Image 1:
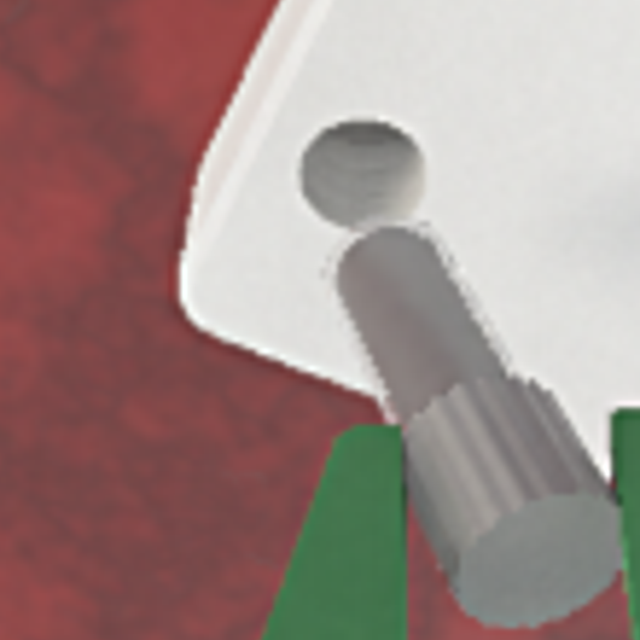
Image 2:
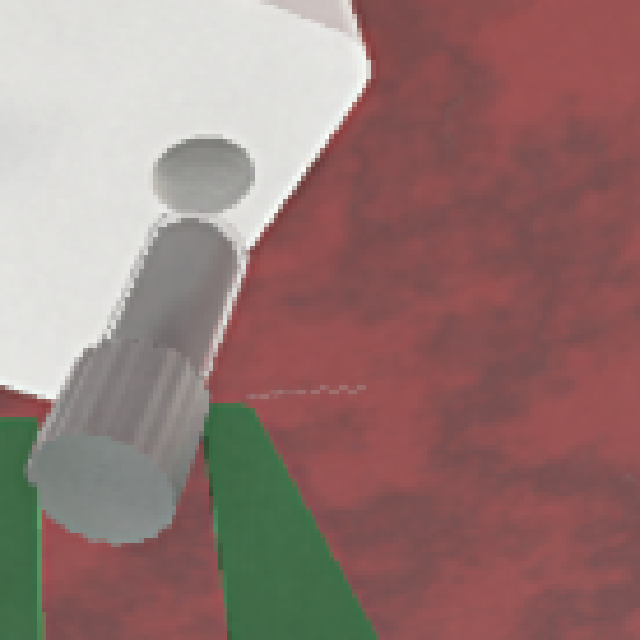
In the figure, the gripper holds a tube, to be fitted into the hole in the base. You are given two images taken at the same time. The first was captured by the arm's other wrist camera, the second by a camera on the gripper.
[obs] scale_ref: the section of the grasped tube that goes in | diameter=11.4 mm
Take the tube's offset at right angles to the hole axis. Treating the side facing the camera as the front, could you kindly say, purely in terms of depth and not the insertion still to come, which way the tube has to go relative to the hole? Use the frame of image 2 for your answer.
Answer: Toward the back
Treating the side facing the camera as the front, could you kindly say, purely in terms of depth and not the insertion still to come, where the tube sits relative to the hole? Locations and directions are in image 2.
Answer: In front of it
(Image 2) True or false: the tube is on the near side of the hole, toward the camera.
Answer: True
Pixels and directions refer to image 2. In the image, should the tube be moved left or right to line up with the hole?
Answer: Right
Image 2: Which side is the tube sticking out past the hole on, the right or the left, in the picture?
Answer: left
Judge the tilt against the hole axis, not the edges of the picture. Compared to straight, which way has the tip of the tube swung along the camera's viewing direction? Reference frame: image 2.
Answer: Away from the camera
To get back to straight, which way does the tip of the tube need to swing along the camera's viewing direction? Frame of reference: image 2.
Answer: Toward the camera
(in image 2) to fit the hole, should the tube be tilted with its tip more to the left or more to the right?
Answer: left
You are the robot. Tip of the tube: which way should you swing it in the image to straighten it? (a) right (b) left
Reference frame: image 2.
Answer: b
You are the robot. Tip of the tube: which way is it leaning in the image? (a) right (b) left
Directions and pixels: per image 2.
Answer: a
